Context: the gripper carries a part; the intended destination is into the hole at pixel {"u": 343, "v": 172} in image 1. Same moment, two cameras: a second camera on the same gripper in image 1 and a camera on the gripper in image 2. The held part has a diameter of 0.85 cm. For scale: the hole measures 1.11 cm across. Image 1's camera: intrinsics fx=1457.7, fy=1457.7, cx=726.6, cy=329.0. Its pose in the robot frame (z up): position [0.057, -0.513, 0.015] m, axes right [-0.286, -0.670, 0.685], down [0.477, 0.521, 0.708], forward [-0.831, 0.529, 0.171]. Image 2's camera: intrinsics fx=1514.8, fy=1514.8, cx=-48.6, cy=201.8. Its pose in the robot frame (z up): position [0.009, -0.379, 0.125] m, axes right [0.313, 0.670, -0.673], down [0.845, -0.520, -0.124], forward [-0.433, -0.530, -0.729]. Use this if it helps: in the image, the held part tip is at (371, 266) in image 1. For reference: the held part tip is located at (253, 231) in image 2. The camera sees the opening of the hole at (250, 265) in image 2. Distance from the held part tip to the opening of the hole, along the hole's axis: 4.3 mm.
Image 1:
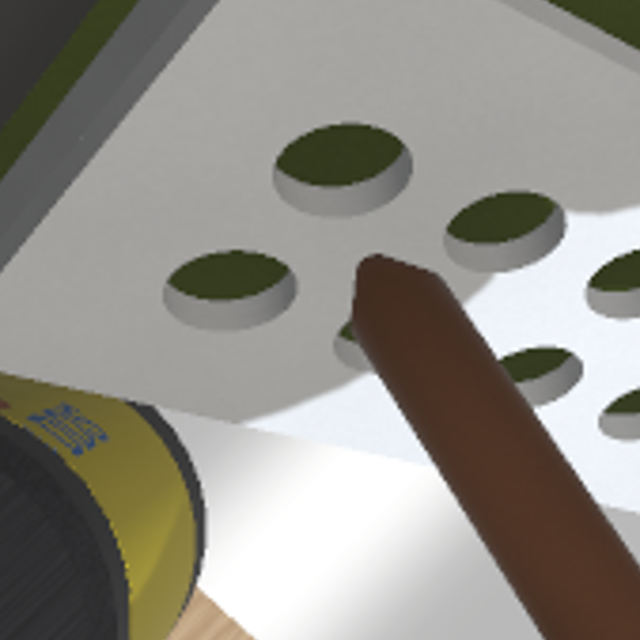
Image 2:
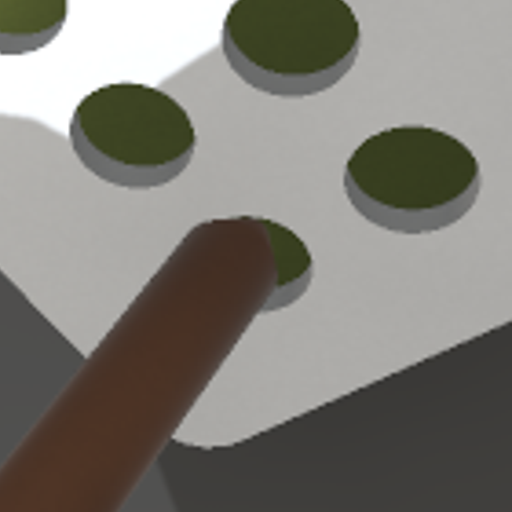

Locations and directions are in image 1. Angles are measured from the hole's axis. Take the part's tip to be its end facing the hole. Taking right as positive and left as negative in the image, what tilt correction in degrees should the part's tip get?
17°
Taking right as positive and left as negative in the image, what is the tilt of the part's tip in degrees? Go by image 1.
-17°
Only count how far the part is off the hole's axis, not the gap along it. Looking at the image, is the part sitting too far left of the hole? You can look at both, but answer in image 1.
No
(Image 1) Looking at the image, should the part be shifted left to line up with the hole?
Yes
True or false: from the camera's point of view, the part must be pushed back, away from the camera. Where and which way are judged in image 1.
False
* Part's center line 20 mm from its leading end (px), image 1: (486, 441)
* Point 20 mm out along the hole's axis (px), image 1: (382, 373)
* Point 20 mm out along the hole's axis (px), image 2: (225, 417)
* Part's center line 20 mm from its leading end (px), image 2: (150, 367)
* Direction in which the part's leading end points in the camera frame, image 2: [0.53, -0.51, 0.68]
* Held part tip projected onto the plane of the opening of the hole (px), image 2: (258, 202)
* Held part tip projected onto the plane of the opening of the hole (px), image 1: (363, 227)
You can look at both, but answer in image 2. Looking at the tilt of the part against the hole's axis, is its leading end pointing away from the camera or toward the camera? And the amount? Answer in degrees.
0 deg
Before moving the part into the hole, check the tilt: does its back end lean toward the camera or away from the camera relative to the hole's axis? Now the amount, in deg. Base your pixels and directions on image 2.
0 deg
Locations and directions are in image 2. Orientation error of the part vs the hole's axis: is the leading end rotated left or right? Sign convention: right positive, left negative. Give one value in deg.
17
